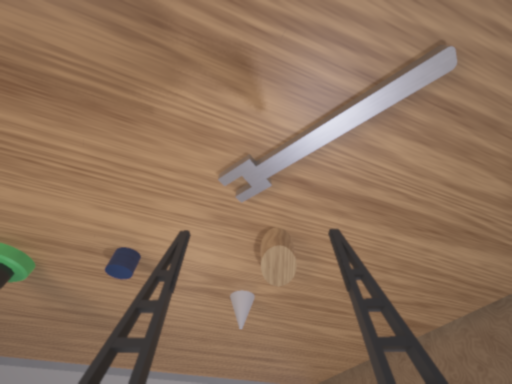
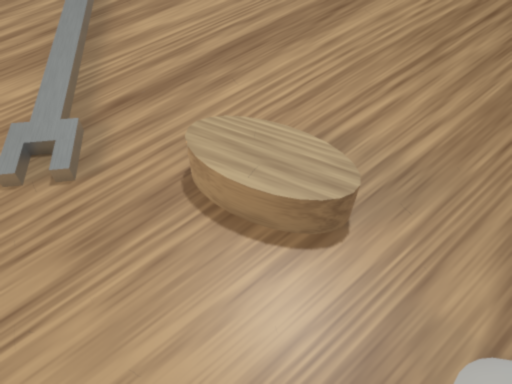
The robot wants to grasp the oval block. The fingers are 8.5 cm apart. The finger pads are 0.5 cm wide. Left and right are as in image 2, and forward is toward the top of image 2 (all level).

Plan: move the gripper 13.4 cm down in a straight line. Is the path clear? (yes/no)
no
